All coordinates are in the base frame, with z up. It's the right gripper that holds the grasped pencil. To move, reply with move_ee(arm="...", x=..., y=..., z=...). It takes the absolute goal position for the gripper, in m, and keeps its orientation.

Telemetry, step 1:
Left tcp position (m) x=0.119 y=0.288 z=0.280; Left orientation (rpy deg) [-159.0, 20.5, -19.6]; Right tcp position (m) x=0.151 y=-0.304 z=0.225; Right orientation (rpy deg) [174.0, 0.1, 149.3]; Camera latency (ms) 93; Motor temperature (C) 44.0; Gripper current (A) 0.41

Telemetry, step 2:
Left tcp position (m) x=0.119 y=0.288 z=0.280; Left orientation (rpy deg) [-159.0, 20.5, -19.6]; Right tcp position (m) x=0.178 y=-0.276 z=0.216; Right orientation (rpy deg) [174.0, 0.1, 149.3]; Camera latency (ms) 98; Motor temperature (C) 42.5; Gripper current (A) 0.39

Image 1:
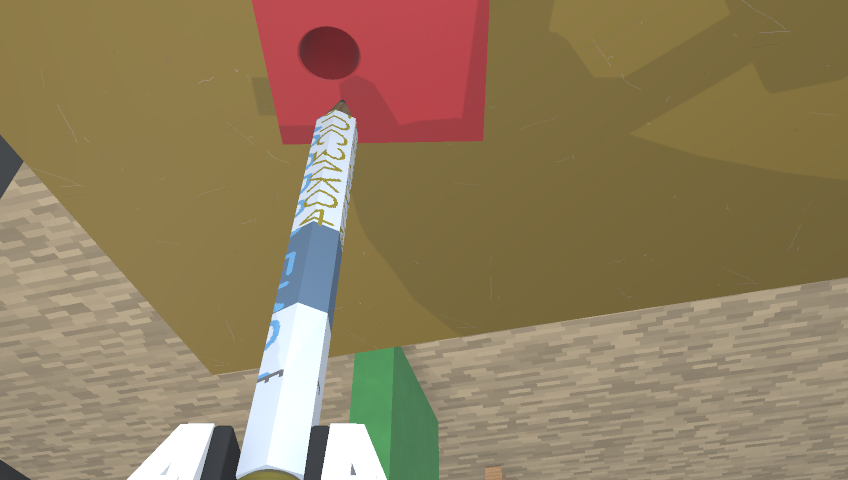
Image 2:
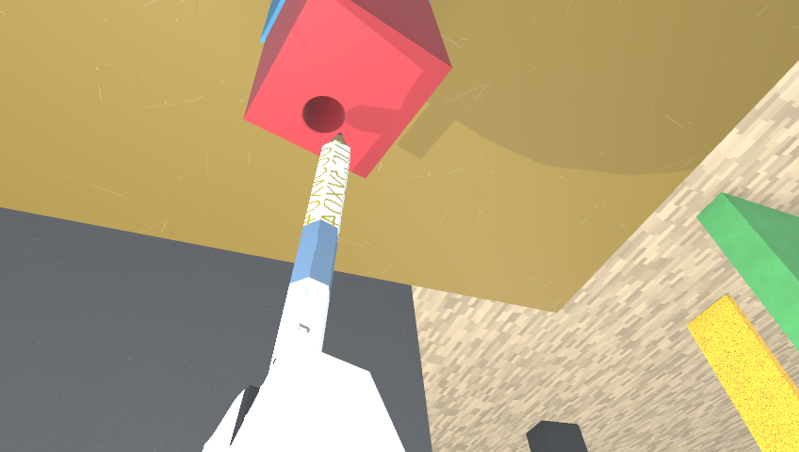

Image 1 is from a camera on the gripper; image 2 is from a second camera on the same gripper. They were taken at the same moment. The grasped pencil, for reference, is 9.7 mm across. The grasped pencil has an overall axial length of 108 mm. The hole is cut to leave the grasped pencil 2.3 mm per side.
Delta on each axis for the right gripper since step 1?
x=0.027 y=0.028 z=-0.009
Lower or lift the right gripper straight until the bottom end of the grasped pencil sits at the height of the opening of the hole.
move_ee(arm="right", x=0.178, y=-0.276, z=0.203)
